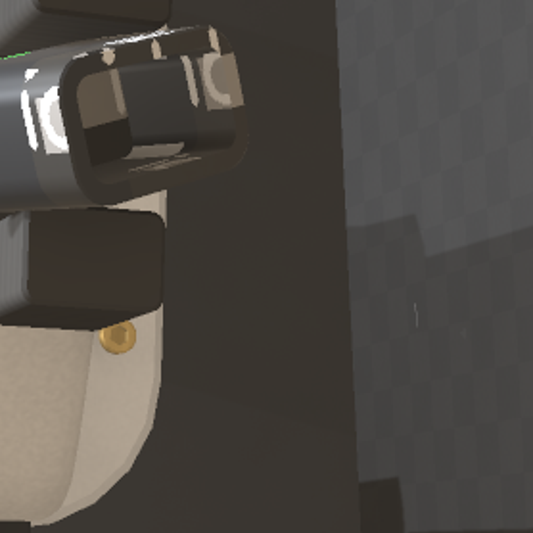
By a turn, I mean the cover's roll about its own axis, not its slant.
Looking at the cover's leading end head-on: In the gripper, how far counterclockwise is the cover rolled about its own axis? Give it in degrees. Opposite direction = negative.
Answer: 21
